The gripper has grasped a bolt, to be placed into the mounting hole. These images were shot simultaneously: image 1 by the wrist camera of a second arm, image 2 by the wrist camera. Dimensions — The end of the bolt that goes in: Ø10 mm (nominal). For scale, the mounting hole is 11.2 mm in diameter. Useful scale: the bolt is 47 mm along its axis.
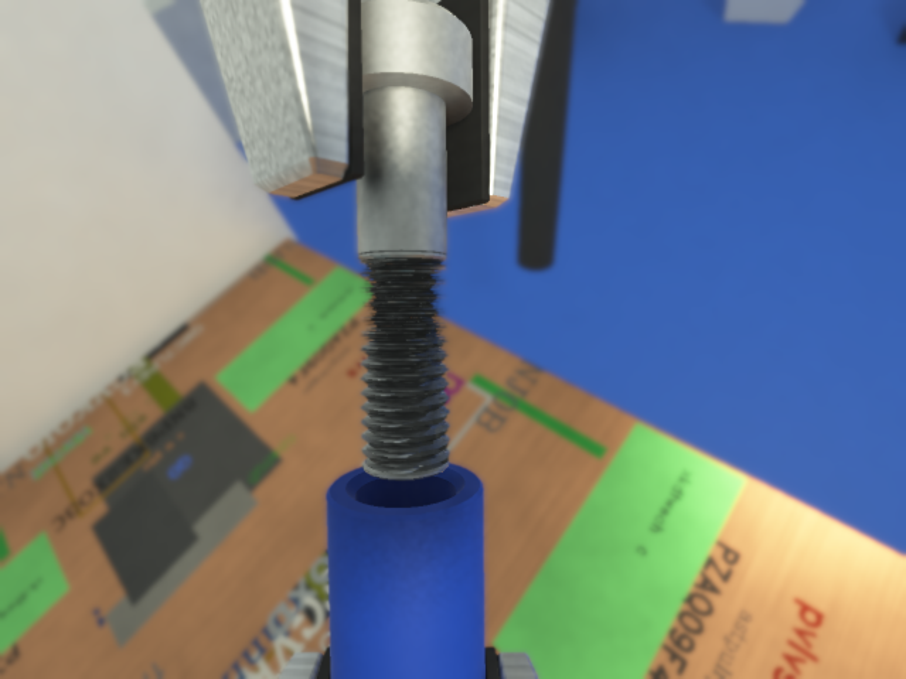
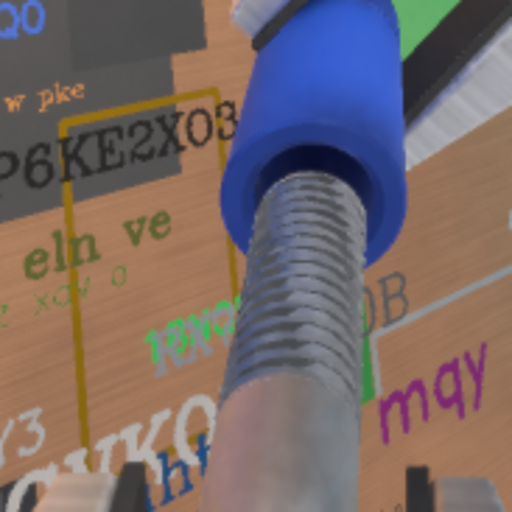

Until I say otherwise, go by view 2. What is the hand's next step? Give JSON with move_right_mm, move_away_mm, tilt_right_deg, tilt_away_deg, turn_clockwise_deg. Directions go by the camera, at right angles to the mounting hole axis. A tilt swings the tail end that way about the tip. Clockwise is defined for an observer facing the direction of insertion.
{"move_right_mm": 0.0, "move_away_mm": 0.1, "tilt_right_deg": 0, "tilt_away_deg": 0, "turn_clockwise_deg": 0}
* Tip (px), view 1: (406, 465)
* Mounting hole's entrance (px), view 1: (406, 483)
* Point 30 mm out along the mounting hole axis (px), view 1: (401, 211)
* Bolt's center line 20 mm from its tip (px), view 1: (403, 286)
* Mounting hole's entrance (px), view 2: (313, 204)
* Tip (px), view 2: (311, 216)
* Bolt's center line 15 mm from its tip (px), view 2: (297, 342)
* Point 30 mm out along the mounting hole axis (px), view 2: (279, 504)
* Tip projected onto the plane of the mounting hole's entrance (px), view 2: (312, 203)
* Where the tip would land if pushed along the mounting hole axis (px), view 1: (406, 483)
